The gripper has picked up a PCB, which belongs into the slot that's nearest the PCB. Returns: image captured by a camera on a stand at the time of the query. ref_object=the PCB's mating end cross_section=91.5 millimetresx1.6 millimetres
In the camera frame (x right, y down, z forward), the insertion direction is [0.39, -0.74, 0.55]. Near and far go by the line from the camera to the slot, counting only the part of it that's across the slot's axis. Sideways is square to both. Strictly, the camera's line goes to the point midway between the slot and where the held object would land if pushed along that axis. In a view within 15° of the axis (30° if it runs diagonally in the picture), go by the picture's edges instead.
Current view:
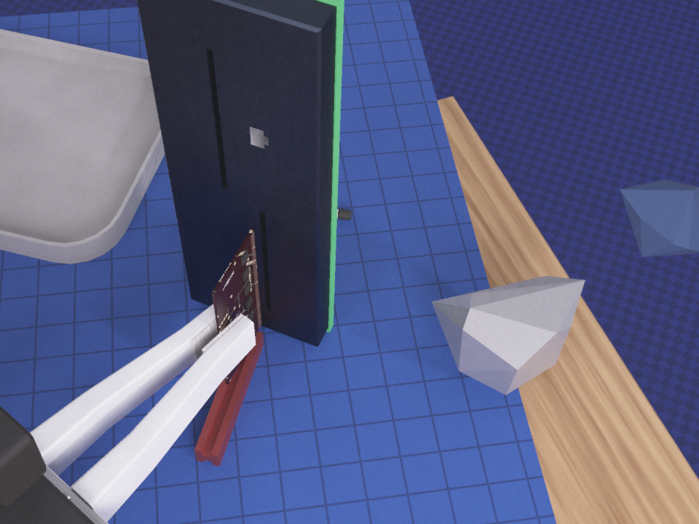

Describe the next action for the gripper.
It's lined up and straight, so push it straight in.
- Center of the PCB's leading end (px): (256, 279)
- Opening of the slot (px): (265, 264)
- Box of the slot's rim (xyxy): [259, 212, 271, 310]
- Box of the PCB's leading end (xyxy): [251, 231, 261, 322]
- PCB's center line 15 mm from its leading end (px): (244, 300)
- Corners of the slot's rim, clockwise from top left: (259, 212), (264, 214), (271, 310), (266, 308)
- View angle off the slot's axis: 59 deg
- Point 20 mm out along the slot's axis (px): (249, 292)
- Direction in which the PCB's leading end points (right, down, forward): [0.39, -0.74, 0.55]
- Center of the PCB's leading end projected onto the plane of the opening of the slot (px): (265, 264)
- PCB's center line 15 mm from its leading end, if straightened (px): (244, 300)
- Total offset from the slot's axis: 0.02 cm
